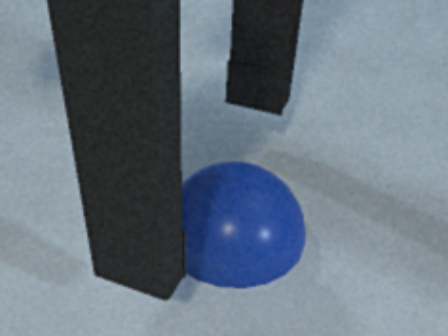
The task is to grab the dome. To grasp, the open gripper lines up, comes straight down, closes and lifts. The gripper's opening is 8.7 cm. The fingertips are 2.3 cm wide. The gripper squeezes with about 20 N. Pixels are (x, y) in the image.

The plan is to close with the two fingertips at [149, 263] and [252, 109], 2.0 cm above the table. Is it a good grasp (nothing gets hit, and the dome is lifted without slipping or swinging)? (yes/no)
no
